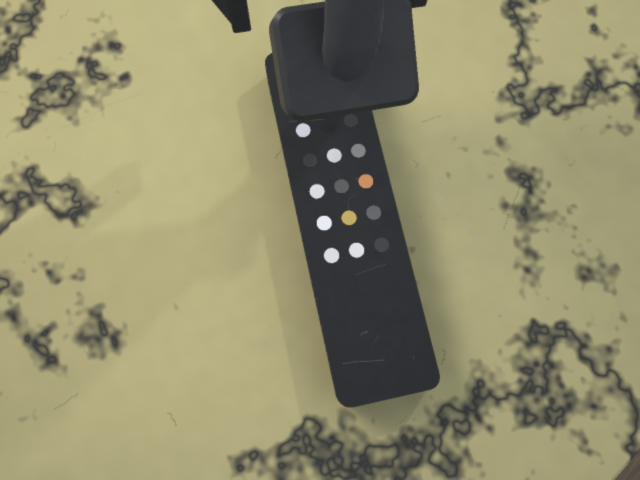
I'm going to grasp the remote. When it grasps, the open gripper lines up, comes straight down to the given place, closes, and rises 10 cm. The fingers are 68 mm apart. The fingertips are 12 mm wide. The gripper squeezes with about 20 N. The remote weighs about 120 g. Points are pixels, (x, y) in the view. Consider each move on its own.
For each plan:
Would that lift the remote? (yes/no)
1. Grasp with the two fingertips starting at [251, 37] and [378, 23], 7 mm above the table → no
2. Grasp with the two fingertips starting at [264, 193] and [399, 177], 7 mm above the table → yes
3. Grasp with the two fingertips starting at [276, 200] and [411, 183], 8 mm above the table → yes
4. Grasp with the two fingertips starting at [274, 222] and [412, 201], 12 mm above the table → yes
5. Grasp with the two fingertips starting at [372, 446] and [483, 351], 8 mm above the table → no
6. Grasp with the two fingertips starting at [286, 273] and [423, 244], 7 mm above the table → yes
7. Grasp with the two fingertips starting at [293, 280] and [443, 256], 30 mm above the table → no
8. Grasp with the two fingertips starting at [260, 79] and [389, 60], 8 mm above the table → yes
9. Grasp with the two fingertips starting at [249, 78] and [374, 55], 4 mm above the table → yes
